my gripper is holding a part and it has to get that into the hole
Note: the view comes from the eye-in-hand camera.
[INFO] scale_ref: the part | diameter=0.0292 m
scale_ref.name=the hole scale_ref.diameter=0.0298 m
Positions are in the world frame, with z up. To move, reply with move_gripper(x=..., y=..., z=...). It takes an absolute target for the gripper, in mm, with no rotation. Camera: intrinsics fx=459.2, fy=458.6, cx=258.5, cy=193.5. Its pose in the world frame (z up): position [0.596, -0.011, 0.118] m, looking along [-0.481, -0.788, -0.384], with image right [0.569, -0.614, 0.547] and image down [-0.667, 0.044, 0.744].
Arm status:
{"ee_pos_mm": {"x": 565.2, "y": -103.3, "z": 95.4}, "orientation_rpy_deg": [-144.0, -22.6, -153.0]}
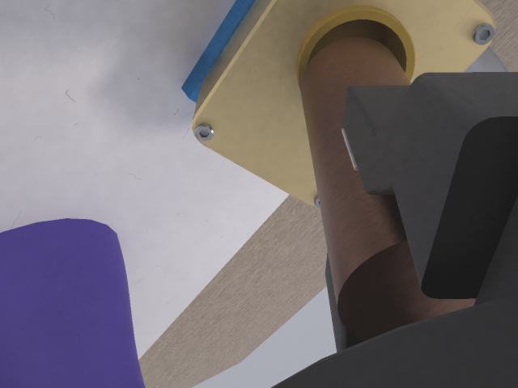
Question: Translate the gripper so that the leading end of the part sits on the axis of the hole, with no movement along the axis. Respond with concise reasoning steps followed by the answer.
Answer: Now at {"x": 565.2, "y": -103.3, "z": 95.4}
Move by {"x": 3.6, "y": -0.2, "z": 0.2}
x: 565.2 + 3.6 = 568.8
y: -103.3 - 0.2 = -103.5
z: 95.4 + 0.2 = 95.6
Final answer: move_gripper(x=568.8, y=-103.5, z=95.6)
